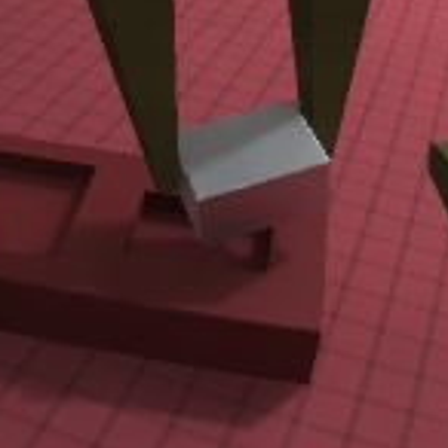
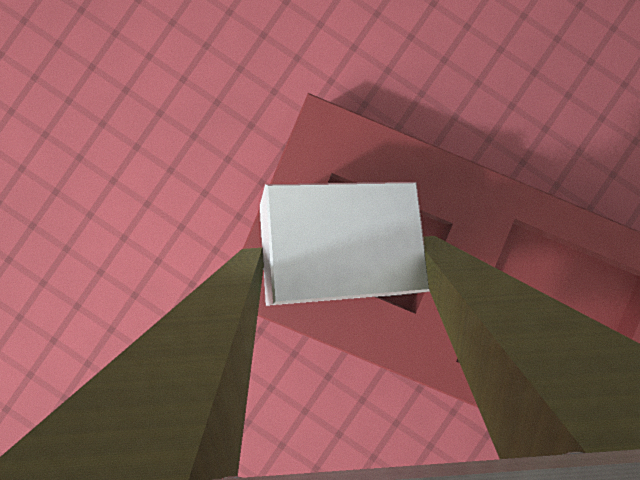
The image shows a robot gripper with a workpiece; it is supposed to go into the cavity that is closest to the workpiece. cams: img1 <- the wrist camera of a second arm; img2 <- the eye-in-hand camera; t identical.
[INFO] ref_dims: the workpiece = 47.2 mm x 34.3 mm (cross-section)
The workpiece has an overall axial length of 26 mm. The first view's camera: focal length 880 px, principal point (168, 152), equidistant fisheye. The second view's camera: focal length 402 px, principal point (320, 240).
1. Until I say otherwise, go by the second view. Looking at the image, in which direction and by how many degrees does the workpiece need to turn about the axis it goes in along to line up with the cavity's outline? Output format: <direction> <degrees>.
clockwise 26

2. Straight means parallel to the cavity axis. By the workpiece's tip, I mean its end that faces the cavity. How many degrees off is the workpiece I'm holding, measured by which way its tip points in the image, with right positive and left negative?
-12°

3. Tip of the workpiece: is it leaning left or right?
Left.

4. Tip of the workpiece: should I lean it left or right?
Right.

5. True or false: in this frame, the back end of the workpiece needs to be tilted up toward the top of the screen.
False

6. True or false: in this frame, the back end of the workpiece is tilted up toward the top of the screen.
True

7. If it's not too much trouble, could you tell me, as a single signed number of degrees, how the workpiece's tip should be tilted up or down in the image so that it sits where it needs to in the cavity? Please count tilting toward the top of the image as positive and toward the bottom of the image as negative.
+9°

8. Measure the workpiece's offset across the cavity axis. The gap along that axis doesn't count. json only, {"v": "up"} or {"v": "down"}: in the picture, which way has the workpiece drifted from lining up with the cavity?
{"v": "down"}

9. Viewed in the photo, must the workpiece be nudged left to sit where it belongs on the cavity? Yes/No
No

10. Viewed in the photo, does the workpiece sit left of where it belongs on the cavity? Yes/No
Yes

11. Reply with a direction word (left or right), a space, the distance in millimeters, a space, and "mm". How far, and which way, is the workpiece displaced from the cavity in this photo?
left 17.4 mm
